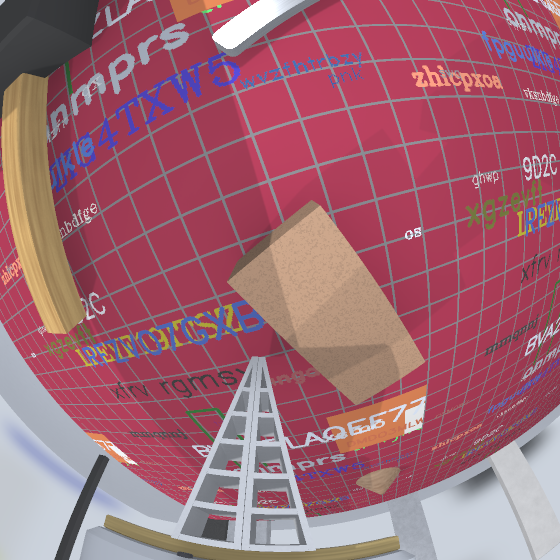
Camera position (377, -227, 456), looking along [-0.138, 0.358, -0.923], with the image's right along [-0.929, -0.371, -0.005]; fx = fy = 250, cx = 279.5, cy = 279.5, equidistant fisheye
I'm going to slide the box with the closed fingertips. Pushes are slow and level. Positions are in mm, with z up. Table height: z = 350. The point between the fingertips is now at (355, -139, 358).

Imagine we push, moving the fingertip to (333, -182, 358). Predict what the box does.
It slides along with almost no turn.

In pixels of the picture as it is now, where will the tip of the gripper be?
(334, 314)

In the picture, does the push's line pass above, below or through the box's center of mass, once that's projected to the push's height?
Through it
